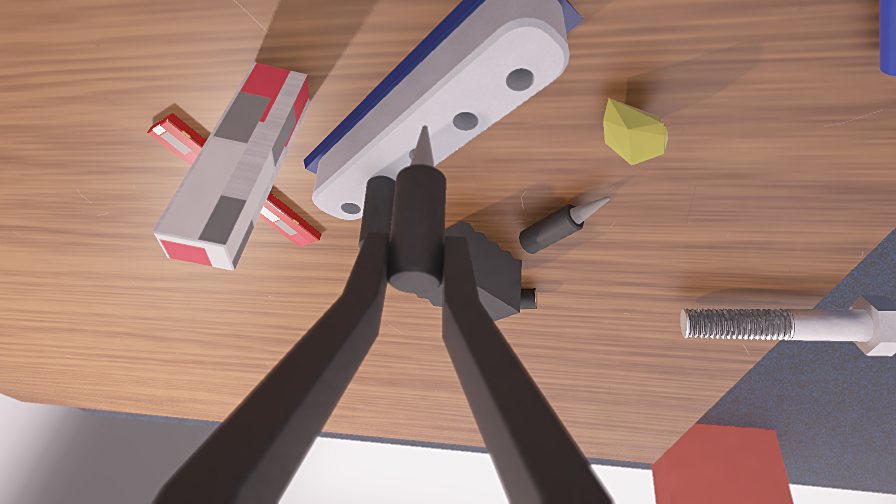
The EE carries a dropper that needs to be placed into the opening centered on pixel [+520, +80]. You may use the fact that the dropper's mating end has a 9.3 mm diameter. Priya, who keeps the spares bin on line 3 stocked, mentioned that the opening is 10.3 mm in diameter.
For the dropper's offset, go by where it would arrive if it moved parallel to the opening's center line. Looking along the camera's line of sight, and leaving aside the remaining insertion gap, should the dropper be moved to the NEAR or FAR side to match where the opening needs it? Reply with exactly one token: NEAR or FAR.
FAR
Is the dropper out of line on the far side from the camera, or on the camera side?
On the camera side, 5.4 mm.
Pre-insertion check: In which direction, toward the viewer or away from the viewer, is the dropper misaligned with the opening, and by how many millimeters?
Toward the viewer, 5.4 mm
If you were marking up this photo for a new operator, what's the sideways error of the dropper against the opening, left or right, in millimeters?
Left, 32.5 mm
